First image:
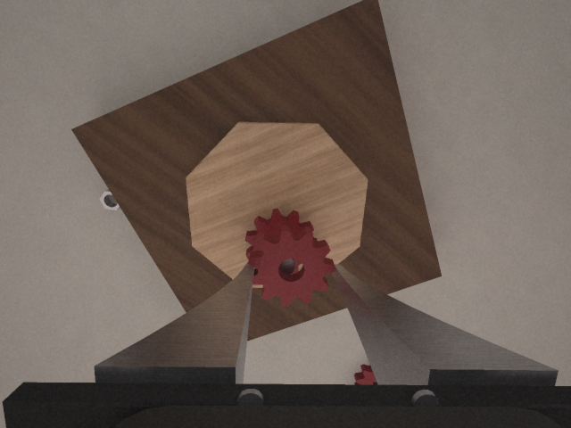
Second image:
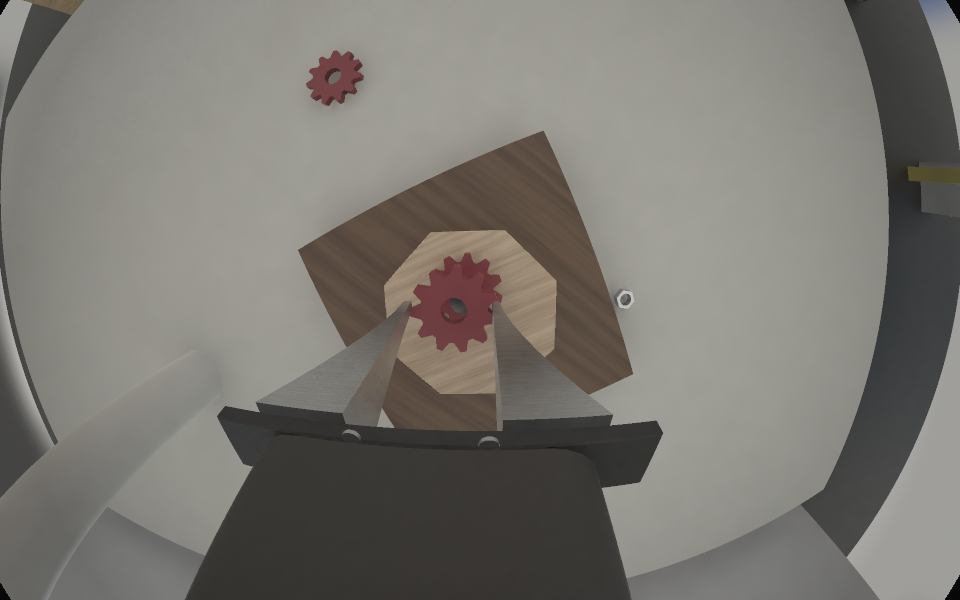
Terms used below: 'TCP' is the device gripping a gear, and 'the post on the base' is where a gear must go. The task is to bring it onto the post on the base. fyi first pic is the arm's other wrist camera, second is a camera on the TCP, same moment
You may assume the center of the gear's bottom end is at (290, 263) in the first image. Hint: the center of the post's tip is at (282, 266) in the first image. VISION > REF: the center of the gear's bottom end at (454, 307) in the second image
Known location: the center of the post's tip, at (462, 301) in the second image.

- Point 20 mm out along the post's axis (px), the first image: (284, 288)
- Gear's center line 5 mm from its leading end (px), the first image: (291, 268)
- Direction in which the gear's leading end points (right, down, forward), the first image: [-0.03, -0.36, 0.93]
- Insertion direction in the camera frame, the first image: [-0.03, -0.36, 0.93]
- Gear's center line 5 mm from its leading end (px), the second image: (454, 309)
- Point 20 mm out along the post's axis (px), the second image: (460, 312)
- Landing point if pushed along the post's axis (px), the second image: (455, 306)
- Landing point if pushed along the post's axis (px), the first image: (290, 262)
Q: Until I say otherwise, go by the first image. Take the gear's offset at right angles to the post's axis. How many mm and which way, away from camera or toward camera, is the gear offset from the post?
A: 2.2 mm toward the camera.
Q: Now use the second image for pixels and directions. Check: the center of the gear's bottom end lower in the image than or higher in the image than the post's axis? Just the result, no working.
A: Lower
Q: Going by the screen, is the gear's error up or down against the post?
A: The error is down on the screen.
